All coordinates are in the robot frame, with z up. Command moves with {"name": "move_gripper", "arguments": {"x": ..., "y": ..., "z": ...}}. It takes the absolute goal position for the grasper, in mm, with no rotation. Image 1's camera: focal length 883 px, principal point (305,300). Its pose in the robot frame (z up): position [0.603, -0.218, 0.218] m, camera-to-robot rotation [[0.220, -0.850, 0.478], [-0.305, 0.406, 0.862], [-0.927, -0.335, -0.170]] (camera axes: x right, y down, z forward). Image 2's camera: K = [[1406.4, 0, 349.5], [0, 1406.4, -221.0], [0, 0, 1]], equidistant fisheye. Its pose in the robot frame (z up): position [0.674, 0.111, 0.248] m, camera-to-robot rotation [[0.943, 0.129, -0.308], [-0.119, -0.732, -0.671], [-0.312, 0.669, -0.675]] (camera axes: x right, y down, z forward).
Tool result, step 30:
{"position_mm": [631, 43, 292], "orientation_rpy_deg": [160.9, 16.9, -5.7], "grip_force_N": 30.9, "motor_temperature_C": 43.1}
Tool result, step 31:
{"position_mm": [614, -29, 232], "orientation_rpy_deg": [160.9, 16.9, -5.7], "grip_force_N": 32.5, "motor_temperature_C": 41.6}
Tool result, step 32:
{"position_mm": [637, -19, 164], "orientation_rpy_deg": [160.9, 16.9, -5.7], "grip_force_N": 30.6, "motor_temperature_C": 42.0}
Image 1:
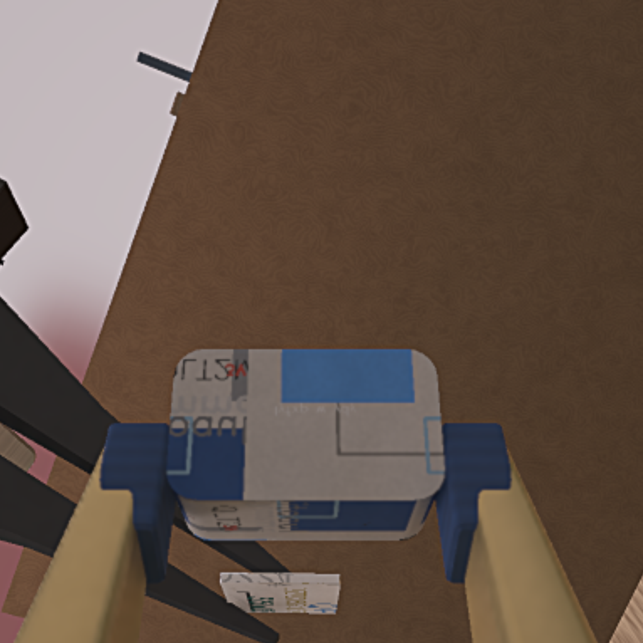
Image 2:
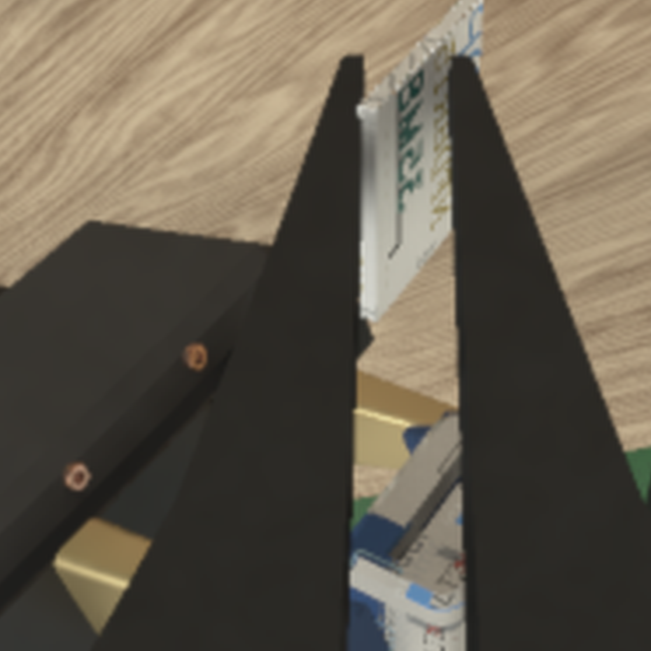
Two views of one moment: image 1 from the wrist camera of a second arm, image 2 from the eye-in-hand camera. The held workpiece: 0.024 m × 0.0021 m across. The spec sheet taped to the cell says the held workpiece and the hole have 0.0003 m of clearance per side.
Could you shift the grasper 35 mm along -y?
{"name": "move_gripper", "arguments": {"x": 637, "y": -54, "z": 164}}
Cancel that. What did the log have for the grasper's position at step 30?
[631, 43, 292]
